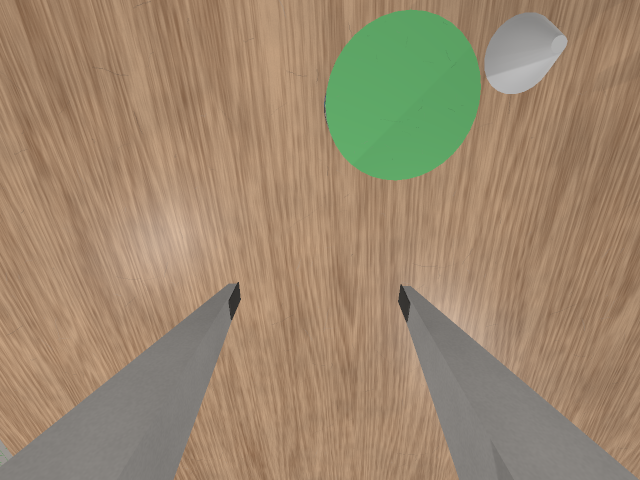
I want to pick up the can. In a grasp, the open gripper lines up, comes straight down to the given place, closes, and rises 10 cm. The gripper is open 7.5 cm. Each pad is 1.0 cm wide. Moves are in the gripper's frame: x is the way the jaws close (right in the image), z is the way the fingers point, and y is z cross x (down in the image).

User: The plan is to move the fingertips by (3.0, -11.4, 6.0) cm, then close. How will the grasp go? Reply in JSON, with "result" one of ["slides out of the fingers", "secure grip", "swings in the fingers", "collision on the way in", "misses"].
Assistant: {"result": "slides out of the fingers"}
